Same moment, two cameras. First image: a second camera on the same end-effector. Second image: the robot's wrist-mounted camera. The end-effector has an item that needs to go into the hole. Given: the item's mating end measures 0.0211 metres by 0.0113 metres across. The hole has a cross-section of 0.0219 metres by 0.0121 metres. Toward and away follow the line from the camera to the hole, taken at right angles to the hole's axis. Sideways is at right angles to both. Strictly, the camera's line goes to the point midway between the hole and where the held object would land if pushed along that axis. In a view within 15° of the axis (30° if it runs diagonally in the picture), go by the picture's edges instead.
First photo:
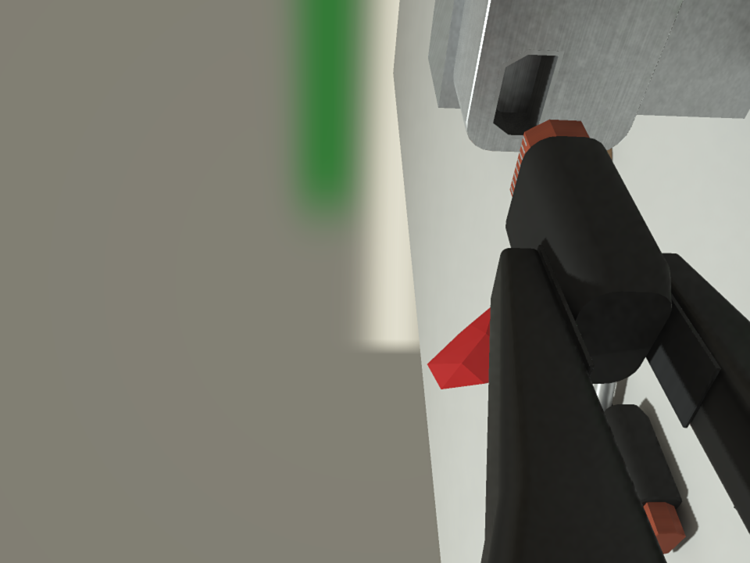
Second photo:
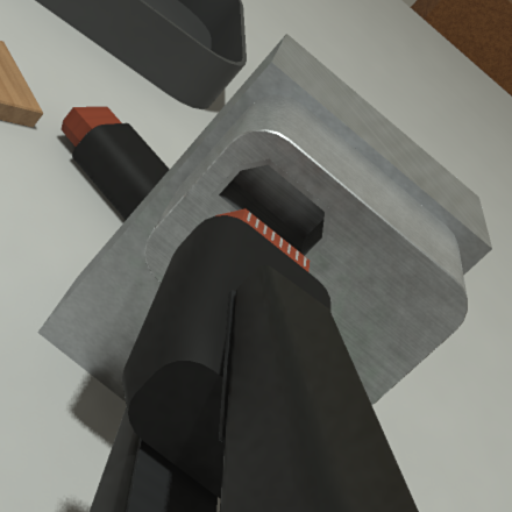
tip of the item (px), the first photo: (541,162)
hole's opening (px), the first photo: (522,96)
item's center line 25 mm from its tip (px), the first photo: (569,234)
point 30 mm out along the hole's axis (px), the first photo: (551,167)
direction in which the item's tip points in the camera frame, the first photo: [-0.02, -0.70, 0.72]
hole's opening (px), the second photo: (277,208)
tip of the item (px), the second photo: (257,255)
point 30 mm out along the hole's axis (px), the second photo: (257,273)
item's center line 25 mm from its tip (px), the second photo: (241,327)
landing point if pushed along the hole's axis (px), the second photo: (274,201)
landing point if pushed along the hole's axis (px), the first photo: (518,101)
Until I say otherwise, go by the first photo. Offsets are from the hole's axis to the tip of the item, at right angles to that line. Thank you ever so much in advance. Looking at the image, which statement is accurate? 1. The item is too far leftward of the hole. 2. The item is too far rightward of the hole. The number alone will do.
1
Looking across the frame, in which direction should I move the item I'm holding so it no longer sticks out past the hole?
To the right.
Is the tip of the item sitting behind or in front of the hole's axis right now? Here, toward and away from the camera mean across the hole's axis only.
behind
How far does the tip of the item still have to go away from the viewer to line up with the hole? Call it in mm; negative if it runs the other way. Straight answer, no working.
-0.8
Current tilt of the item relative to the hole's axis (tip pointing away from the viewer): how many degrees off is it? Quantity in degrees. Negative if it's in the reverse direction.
+2
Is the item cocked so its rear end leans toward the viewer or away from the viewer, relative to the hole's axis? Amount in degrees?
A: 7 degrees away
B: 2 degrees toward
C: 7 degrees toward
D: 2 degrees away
B
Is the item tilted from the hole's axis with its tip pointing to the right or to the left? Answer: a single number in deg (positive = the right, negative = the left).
0
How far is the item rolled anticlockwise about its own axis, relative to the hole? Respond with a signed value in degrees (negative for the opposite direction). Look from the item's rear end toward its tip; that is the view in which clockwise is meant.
0
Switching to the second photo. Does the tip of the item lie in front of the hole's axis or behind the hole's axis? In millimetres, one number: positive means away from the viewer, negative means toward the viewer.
-1.3
